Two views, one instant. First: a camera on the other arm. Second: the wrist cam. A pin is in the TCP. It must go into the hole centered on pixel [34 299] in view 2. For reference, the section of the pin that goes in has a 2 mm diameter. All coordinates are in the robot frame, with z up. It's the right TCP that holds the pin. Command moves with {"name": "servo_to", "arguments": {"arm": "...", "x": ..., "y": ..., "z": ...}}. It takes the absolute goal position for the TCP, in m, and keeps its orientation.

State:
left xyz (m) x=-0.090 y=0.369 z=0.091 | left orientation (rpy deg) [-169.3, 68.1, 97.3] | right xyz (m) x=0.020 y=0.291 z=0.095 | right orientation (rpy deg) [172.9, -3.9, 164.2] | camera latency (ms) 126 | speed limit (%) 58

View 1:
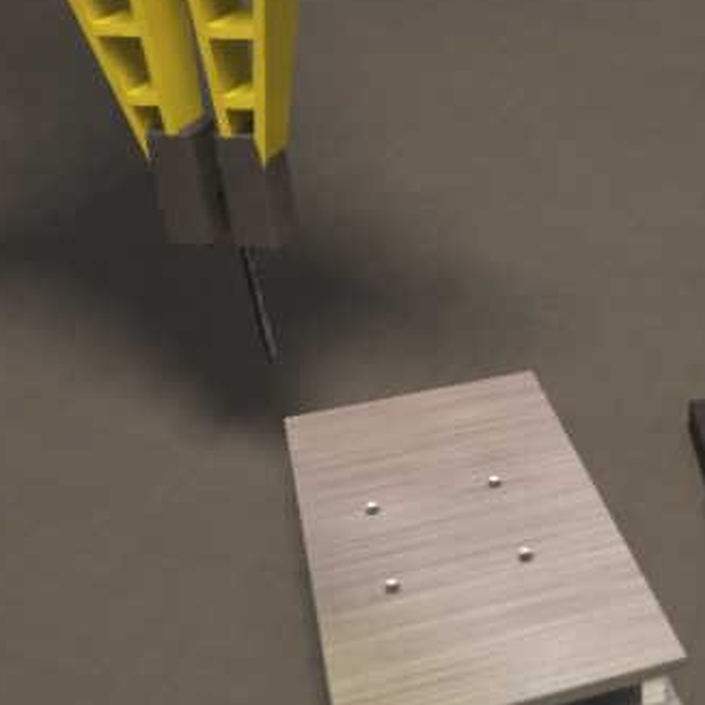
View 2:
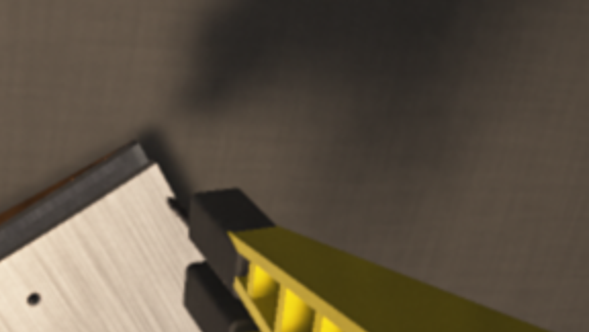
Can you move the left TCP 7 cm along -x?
{"name": "servo_to", "arguments": {"arm": "left", "x": -0.160, "y": 0.369, "z": 0.091}}
